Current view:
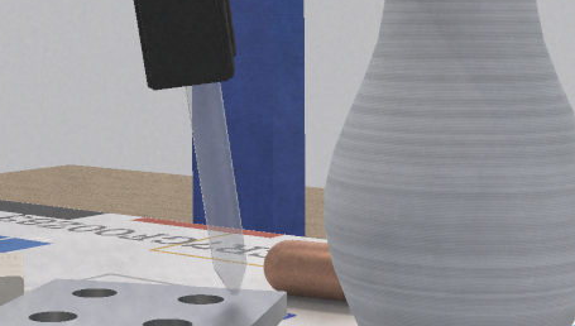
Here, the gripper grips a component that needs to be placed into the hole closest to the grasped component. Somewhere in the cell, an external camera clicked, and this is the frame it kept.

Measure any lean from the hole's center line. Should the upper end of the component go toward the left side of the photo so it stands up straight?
No
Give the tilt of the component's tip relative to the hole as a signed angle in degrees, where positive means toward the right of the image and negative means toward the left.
+8°
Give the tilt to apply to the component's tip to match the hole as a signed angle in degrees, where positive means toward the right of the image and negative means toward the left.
-8°
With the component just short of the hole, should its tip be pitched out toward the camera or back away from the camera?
Out toward the camera
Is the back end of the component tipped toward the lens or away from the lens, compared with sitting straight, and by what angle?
Toward the lens, 13°
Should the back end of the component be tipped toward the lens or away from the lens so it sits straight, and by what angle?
Away from the lens, 13°
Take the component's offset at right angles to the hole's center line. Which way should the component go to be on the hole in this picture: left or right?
left
